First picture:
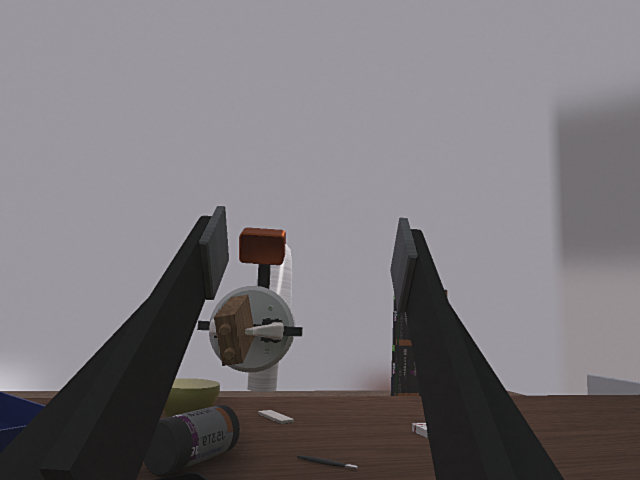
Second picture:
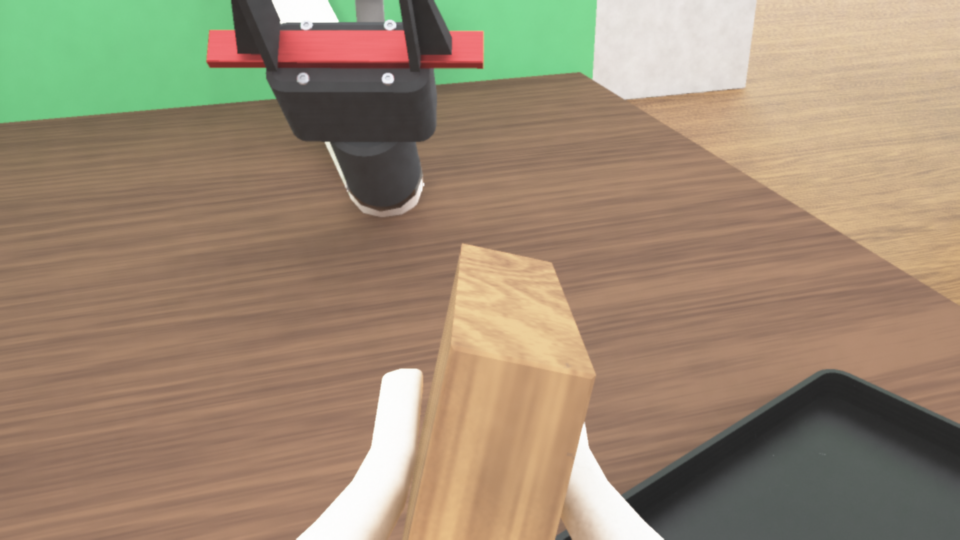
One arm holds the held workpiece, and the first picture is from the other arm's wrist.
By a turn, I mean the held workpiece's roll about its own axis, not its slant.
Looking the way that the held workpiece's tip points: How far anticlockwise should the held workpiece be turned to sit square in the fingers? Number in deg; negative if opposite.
12

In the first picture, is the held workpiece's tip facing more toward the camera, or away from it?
Toward
